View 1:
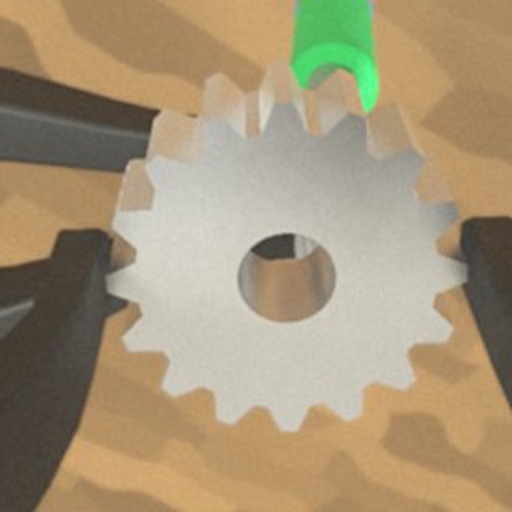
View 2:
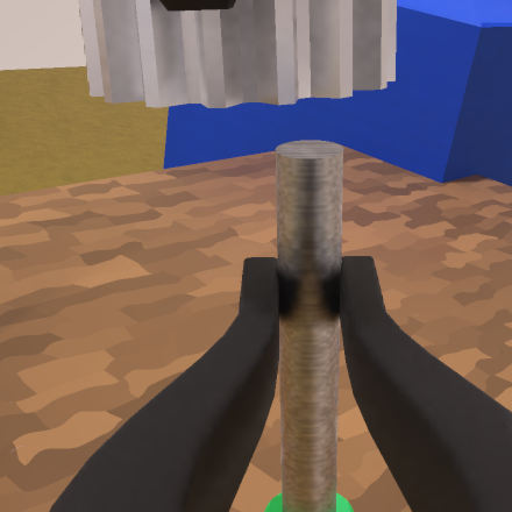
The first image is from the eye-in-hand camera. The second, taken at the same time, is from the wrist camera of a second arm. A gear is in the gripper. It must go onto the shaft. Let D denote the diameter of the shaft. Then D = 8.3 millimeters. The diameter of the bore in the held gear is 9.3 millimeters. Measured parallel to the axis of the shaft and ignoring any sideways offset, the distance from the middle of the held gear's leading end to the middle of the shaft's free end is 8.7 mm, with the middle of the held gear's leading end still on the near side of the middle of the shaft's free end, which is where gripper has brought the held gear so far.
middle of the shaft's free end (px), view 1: [331, 247]
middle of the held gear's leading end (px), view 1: [282, 221]
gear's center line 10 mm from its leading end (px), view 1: [285, 261]
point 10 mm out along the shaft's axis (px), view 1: [330, 288]
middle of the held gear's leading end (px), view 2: [243, 83]
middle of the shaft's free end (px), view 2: [309, 149]
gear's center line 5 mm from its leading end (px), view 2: [240, 36]
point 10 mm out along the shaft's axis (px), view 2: [309, 63]
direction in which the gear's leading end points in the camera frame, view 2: [0.04, 0.91, 0.42]
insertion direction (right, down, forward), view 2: [0.02, 0.88, 0.48]
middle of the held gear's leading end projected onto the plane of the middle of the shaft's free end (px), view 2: [245, 160]
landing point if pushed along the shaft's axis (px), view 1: [285, 189]
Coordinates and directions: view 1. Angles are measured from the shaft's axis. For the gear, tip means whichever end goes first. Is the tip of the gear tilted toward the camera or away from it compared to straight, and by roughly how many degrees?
Away from the camera, 2°
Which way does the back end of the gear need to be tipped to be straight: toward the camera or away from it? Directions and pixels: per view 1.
The back end needs to be tipped away from the camera.
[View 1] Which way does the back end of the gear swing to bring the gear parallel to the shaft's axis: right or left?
left
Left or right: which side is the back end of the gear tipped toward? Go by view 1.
Right
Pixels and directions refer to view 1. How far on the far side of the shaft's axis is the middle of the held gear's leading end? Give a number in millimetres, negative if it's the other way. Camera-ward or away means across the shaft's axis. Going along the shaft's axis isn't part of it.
-7
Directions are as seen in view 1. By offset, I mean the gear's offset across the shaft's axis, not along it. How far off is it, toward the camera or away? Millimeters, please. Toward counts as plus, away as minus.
+7 mm
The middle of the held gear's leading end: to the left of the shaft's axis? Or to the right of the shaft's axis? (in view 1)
left
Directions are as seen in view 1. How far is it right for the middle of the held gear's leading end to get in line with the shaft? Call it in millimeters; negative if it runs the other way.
5
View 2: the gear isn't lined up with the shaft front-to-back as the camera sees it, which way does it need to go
back, away from the camera
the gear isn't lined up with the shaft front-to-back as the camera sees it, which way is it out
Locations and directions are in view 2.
forward, toward the camera
